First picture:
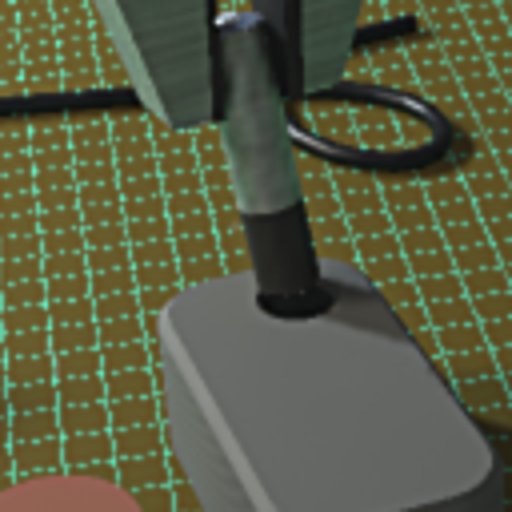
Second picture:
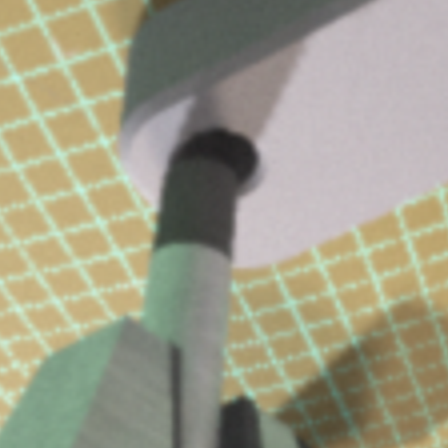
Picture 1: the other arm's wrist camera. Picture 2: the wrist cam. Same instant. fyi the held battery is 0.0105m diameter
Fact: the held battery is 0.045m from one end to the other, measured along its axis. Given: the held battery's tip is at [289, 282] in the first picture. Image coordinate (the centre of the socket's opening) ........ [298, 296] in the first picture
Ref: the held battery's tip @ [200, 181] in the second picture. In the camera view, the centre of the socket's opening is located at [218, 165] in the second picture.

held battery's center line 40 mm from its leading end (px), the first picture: [234, 48]
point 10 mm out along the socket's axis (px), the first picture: [294, 243]
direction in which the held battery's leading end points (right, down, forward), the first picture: [0.22, 0.87, 0.44]
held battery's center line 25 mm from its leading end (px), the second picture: [182, 337]
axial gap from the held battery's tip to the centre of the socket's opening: 1 mm
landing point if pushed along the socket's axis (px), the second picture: [200, 176]
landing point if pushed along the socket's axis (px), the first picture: [290, 287]
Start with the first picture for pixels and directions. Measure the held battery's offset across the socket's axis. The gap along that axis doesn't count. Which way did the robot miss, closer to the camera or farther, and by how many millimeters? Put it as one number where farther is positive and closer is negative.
+3 mm
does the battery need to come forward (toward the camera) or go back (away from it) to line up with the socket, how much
forward, 3 mm
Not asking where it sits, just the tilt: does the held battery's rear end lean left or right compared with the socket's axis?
left
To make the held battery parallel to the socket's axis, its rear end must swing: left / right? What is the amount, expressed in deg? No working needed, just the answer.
right, 9 degrees
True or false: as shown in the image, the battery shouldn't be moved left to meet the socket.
True
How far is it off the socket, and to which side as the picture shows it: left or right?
1 mm to the left
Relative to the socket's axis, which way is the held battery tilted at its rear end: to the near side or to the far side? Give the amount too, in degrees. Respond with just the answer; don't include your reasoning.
far side, 8 degrees
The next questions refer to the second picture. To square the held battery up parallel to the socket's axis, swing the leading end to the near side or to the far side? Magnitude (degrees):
far side, 10 degrees
